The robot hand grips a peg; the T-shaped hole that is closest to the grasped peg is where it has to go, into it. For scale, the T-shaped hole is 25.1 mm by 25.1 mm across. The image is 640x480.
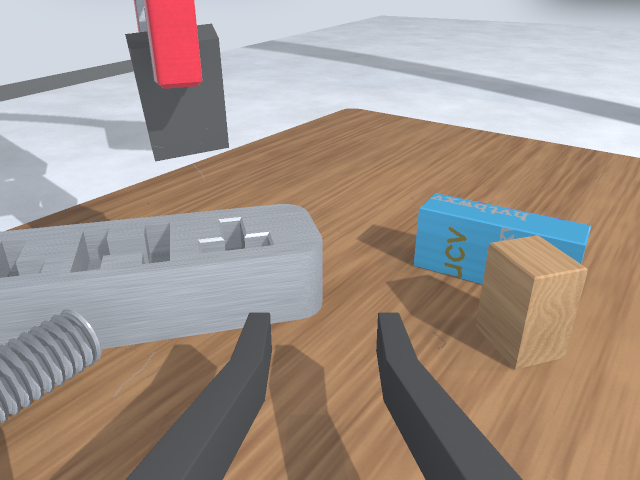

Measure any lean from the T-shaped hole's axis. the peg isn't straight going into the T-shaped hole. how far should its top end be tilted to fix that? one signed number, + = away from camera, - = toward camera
+22°

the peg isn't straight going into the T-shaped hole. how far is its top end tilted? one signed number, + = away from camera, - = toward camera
-22°

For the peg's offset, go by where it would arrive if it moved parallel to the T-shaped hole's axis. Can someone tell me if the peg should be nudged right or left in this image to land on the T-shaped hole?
It should be nudged right.

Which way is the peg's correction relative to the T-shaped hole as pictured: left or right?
Right

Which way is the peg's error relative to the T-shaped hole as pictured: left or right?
Left

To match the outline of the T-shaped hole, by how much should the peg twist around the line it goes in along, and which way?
Clockwise, 7°.

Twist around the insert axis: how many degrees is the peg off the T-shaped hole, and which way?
7°, counterclockwise

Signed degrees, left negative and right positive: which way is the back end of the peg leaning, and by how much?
-2°
